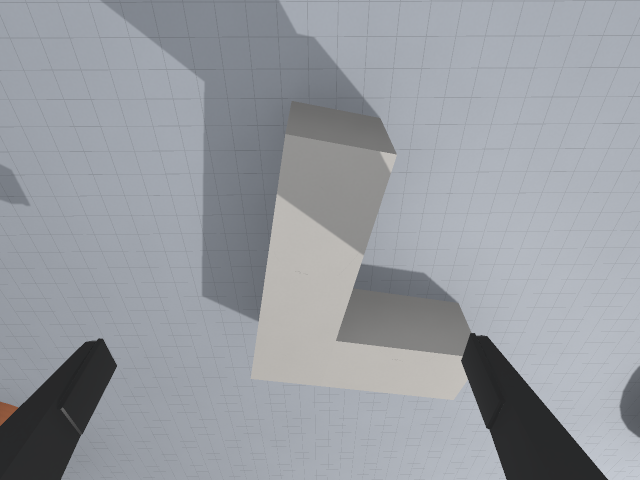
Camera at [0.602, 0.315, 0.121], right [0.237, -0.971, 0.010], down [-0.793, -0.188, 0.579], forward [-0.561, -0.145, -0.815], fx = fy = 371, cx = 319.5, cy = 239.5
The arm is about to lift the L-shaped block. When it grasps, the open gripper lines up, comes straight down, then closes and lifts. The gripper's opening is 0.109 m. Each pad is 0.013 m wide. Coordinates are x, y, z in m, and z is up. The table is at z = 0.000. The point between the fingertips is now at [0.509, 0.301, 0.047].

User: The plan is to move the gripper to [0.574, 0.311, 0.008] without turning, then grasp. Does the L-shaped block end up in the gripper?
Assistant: No.

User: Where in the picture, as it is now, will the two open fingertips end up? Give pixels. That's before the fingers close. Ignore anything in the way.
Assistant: [120, 97] and [492, 92]

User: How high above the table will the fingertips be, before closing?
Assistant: 0.008 m

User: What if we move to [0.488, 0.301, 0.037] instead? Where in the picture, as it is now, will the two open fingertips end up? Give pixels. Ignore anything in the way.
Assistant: [128, 365] and [429, 361]

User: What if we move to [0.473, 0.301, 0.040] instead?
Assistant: [126, 397] and [415, 392]
